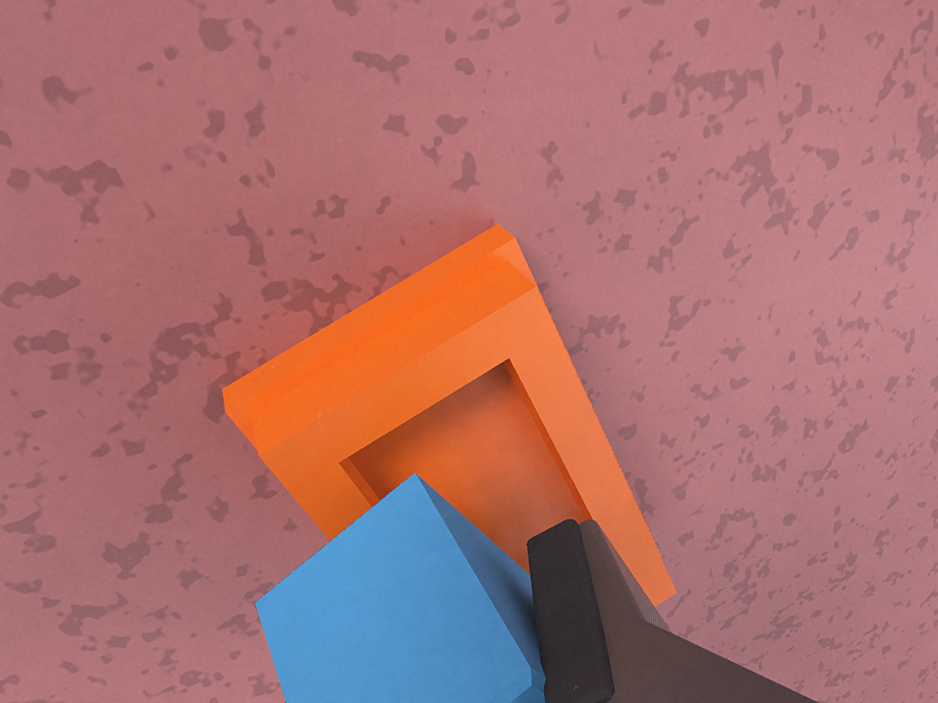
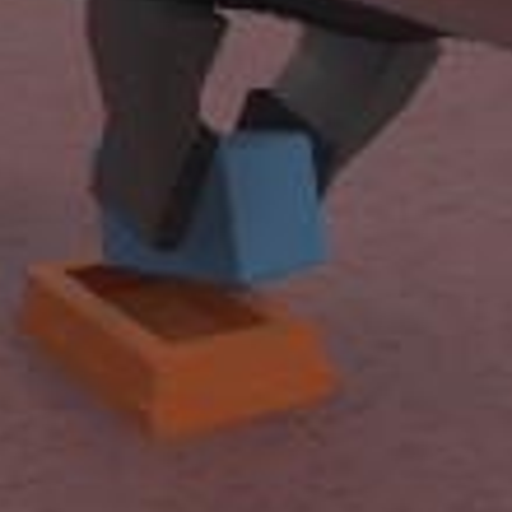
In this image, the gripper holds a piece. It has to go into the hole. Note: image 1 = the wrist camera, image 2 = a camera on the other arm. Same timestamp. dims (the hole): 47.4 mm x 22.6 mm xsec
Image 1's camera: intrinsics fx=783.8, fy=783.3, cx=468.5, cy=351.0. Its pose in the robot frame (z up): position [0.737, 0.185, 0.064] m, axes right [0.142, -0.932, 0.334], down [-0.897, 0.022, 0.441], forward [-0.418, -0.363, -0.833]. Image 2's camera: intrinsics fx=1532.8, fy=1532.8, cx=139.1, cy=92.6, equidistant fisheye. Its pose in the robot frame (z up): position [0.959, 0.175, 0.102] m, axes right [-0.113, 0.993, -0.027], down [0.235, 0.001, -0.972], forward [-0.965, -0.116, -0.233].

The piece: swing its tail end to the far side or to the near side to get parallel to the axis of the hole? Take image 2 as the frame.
near side

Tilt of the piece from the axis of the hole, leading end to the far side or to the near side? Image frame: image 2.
near side

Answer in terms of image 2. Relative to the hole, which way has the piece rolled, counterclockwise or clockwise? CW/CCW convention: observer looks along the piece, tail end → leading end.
counterclockwise

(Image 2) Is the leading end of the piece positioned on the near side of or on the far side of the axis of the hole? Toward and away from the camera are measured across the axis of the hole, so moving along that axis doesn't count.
far side

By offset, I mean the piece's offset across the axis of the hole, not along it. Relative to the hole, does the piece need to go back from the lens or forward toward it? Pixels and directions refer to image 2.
Forward toward the lens, 5.2 mm.
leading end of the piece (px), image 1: [439, 605]
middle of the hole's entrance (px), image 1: [504, 536]
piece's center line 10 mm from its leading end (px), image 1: [475, 672]
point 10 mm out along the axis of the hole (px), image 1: [535, 589]
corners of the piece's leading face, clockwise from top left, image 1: [264, 594], [410, 476], [567, 613], [461, 699]
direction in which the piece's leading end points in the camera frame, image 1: [-0.44, -0.54, 0.72]
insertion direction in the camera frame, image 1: [-0.33, -0.44, 0.83]
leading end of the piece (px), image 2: [211, 265]
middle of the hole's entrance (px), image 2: [162, 295]
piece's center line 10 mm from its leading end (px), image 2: [204, 217]
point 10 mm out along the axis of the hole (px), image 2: [161, 248]
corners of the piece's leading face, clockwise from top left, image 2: [110, 267], [184, 246], [320, 262], [243, 287]
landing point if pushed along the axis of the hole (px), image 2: [211, 285]
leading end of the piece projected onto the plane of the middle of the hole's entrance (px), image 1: [429, 581]

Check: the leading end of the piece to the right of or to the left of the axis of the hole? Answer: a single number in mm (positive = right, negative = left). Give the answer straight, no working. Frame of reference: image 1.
-11.2

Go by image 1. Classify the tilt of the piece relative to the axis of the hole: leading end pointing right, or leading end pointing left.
left

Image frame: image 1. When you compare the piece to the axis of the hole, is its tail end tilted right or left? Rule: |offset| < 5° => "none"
none
